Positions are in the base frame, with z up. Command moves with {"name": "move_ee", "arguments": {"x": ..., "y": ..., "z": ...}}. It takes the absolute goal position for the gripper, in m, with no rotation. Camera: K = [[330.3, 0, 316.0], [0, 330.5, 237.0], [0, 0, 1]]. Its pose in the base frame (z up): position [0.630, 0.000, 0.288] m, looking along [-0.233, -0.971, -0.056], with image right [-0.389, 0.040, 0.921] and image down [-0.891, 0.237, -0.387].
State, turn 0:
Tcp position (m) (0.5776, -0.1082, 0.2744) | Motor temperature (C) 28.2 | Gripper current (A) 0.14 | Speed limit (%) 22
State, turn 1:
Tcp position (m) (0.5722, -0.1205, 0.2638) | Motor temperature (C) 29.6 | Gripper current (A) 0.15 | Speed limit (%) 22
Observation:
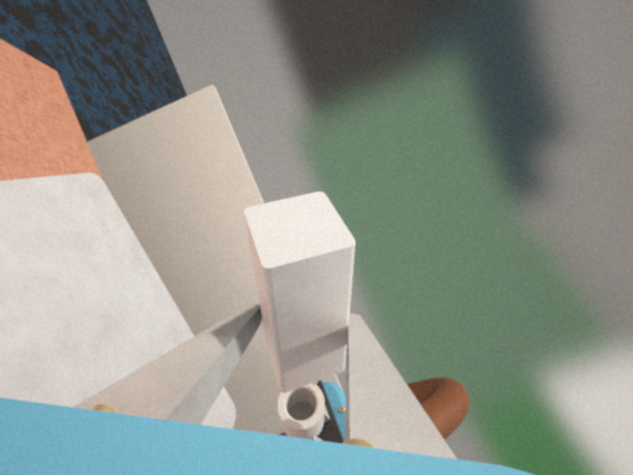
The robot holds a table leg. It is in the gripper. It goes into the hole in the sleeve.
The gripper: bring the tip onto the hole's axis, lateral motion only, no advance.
{"name": "move_ee", "arguments": {"x": 0.5710, "y": -0.1167, "z": 0.2604}}
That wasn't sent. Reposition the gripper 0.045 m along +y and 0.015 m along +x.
{"name": "move_ee", "arguments": {"x": 0.5872, "y": -0.0755, "z": 0.2638}}
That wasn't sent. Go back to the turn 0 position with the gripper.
{"name": "move_ee", "arguments": {"x": 0.5776, "y": -0.1082, "z": 0.2744}}
